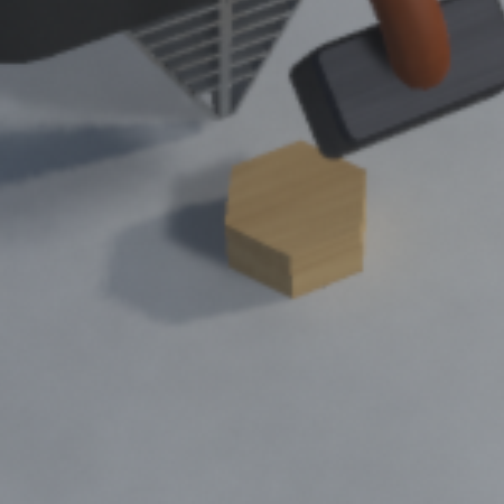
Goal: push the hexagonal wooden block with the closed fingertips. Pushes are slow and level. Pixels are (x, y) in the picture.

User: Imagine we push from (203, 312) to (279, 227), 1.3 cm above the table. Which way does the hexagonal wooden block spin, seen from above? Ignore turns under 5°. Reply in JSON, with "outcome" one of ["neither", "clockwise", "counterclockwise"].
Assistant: {"outcome": "neither"}
